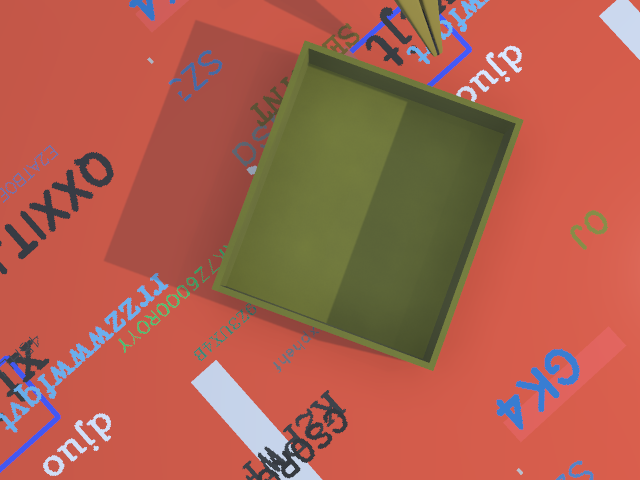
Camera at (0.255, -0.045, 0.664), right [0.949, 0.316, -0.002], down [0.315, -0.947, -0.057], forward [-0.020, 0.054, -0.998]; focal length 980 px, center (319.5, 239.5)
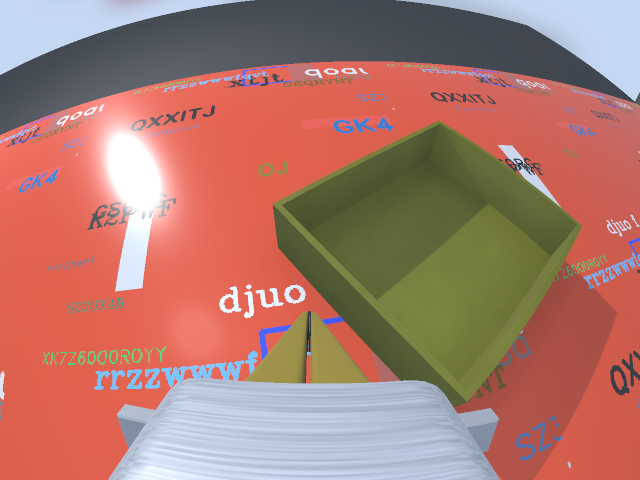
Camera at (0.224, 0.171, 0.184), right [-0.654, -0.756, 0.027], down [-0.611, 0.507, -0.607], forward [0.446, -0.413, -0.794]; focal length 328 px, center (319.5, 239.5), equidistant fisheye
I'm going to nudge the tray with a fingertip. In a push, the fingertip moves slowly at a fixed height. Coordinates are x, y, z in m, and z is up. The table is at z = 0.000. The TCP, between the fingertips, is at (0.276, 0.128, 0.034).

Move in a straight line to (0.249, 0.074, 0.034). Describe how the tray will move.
It slides, and turns counterclockwise by about 10° (seen from above).

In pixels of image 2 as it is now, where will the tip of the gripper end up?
(418, 289)

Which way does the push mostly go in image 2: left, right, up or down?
right

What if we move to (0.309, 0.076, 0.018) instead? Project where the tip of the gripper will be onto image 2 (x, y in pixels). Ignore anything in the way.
(338, 241)

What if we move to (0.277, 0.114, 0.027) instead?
(327, 305)

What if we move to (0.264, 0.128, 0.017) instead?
(323, 343)

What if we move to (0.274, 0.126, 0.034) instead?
(315, 317)

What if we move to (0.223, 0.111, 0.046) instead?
(416, 361)

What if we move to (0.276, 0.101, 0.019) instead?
(345, 299)
